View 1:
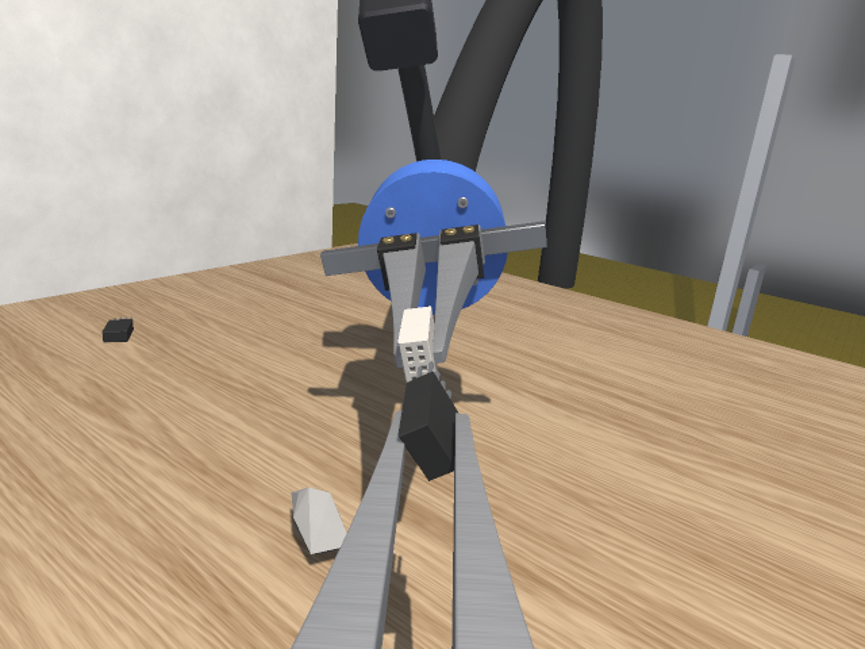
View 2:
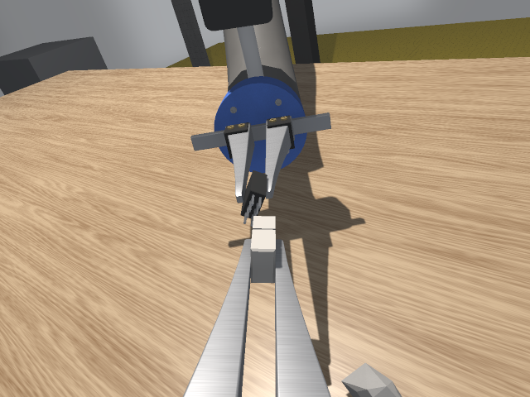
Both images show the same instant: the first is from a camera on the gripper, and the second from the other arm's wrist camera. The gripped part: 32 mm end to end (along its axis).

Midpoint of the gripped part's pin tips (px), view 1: [434, 379]
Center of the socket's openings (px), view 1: [417, 364]
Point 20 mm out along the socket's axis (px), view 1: [412, 401]
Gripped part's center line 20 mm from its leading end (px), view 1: [431, 422]
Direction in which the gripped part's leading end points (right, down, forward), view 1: [0.04, -0.42, 0.90]
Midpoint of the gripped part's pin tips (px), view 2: [252, 215]
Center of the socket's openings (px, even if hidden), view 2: [264, 231]
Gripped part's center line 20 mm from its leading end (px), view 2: [254, 194]
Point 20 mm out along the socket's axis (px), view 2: [265, 208]
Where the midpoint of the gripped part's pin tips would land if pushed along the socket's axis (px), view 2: [250, 229]
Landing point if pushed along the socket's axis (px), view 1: [436, 359]
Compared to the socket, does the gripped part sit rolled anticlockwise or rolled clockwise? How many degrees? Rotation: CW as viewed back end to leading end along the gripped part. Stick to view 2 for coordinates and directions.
19° anticlockwise
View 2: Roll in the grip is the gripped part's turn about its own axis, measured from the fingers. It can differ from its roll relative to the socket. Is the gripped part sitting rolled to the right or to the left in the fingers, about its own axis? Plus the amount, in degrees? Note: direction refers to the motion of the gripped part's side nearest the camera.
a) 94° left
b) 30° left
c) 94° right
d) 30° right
d
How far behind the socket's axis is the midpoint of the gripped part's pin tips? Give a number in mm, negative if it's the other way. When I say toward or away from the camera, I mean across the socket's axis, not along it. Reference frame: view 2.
-0.6
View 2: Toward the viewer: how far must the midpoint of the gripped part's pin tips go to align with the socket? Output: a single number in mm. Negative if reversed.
-0.6
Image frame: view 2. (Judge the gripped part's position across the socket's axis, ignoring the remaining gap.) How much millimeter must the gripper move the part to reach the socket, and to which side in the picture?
6.0 mm to the right
